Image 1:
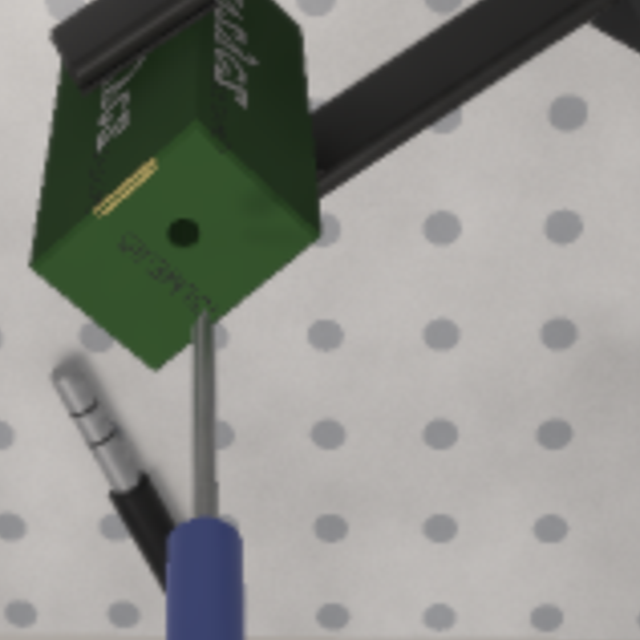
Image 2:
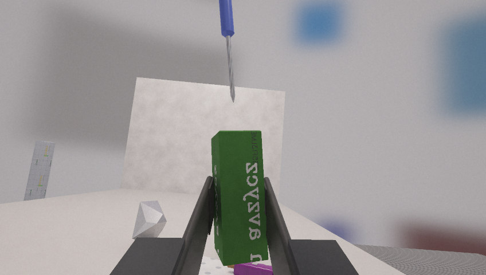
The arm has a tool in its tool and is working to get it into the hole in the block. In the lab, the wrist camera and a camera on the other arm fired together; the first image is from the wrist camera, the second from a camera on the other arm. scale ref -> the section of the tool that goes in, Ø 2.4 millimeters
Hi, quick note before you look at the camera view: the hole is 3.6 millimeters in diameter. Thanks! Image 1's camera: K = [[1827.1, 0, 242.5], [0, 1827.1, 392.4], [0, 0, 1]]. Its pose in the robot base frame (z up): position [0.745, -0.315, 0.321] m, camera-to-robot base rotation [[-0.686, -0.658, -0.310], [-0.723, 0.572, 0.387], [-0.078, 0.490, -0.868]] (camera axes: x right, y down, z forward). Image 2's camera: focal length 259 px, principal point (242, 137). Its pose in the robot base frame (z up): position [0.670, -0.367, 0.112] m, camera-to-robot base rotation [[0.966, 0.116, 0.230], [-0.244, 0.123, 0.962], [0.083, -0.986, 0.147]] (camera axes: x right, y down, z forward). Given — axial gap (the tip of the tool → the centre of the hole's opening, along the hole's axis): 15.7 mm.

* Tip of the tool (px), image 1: (203, 310)
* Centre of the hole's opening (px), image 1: (183, 234)
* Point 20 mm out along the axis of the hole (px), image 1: (181, 330)
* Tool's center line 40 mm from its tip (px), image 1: (205, 565)
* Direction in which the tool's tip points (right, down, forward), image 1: [-0.02, -0.60, 0.80]
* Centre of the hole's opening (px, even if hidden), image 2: (237, 133)
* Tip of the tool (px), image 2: (233, 102)
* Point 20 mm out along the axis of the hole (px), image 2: (235, 95)
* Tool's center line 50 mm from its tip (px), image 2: (226, 11)
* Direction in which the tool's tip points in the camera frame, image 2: [0.08, 0.99, -0.13]
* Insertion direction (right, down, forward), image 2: [0.05, 0.99, -0.12]
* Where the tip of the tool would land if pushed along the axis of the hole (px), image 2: (234, 133)
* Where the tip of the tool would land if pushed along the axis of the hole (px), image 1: (204, 236)

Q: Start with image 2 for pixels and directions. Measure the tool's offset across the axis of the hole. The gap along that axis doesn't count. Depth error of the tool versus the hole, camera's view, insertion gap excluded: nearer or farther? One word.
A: nearer
